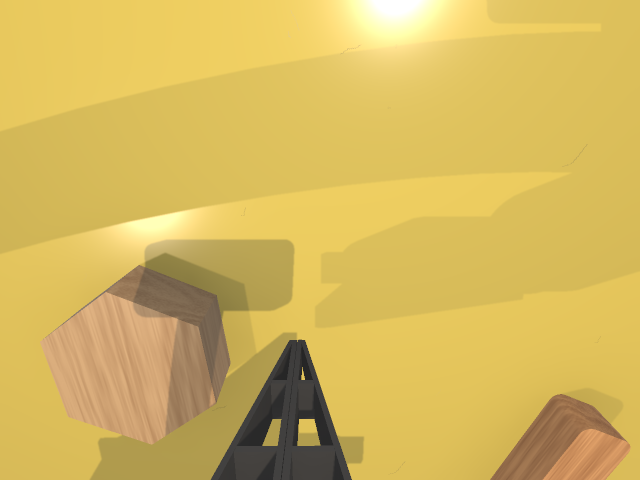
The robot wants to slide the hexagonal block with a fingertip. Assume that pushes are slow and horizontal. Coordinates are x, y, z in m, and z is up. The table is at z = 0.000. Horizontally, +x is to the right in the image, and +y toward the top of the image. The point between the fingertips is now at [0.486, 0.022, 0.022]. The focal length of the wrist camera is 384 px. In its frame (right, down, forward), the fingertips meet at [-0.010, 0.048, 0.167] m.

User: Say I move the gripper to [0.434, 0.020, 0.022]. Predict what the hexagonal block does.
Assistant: It slides along with almost no turn.

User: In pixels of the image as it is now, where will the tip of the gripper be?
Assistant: [178, 356]

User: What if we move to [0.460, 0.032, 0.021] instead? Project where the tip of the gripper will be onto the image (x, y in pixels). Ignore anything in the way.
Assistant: [237, 330]

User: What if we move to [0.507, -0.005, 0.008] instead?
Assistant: [342, 381]
